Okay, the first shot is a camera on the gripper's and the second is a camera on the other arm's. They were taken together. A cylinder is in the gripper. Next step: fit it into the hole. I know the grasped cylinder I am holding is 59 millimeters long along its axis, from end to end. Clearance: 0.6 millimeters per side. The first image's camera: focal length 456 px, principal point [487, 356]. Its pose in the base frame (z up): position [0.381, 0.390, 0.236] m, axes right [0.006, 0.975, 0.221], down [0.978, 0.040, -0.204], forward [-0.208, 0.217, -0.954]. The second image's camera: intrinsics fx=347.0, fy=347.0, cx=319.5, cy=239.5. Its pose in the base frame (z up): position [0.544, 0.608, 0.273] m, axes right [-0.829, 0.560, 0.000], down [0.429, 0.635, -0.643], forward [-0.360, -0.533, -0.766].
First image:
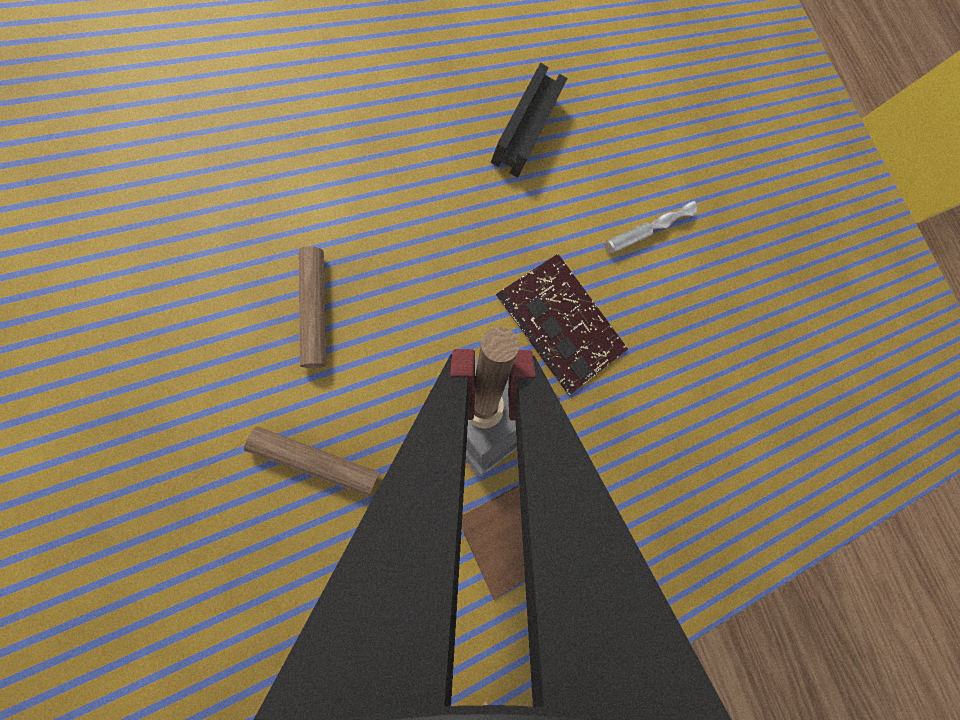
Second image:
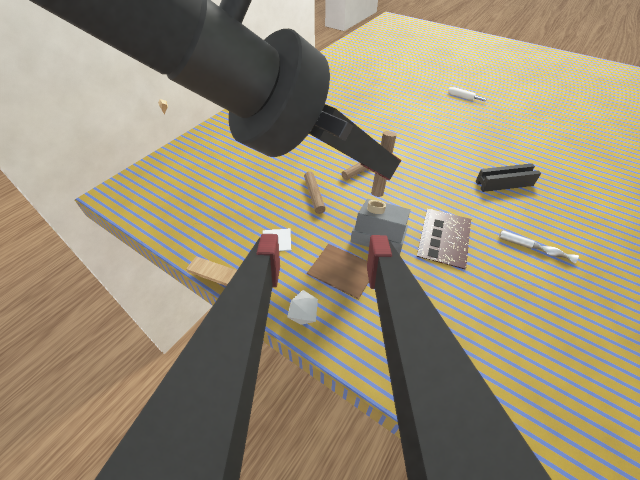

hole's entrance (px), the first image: [484, 404]
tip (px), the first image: [484, 401]
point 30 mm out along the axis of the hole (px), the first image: [484, 375]
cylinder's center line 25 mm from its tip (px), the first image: [490, 381]
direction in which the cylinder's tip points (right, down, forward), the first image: [-0.08, 0.39, 0.92]
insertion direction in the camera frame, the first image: [-0.01, 0.48, 0.88]
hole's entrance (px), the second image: [377, 203]
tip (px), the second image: [377, 193]
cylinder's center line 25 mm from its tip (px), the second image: [382, 170]
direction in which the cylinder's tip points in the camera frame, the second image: [-0.08, 0.79, 0.61]
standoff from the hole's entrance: 11 mm
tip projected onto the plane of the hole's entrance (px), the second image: [374, 204]
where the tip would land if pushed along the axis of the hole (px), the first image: [484, 411]

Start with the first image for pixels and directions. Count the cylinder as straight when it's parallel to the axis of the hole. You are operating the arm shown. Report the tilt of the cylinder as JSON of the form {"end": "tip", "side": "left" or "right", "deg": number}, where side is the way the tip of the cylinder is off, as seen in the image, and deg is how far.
{"end": "tip", "side": "left", "deg": 4}

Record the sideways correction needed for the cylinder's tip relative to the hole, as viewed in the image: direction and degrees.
Right, 4°

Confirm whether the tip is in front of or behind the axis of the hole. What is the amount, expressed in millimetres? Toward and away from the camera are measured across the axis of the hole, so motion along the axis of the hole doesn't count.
3 mm in front

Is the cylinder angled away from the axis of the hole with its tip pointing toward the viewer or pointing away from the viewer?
away

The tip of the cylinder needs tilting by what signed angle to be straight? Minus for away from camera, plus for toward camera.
+6°

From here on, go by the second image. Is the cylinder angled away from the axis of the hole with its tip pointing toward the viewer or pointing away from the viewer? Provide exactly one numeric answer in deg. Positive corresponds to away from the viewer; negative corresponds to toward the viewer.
7

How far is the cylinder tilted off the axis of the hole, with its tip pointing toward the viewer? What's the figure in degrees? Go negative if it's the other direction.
-7
